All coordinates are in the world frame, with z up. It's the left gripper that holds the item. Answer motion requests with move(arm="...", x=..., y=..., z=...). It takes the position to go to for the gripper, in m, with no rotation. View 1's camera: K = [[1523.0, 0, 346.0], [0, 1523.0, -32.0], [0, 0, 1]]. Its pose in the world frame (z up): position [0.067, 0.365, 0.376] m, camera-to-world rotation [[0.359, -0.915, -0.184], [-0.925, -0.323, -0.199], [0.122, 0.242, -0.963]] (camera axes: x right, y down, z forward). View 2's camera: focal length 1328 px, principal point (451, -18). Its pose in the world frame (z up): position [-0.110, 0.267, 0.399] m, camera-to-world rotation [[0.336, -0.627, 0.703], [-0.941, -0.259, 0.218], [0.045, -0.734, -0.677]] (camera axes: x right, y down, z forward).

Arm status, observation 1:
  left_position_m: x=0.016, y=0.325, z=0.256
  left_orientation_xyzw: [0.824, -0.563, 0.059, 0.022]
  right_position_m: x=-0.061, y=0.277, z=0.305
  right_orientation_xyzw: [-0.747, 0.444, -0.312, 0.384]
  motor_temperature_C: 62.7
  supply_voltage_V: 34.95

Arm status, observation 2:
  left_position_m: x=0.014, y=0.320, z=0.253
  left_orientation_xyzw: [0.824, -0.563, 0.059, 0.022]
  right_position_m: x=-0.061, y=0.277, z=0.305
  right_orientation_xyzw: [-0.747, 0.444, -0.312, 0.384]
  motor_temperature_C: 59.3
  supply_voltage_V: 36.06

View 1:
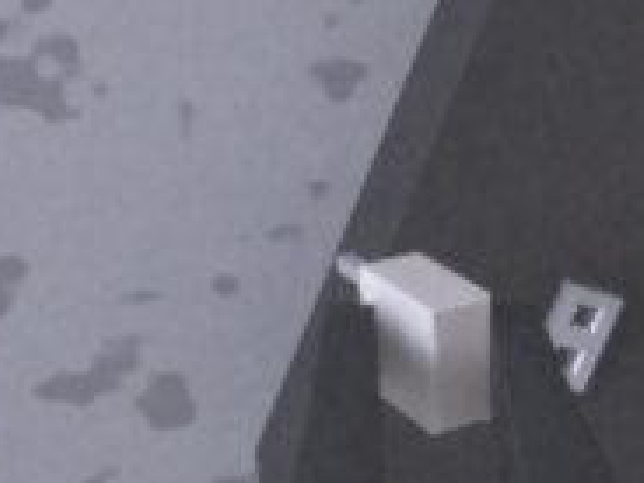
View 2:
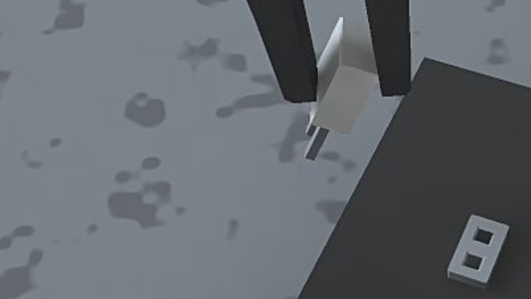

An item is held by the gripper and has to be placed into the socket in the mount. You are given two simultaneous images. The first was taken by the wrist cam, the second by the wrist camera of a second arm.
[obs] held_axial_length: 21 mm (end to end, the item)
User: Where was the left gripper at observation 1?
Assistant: x=0.016, y=0.325, z=0.256
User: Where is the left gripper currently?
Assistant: x=0.014, y=0.320, z=0.253
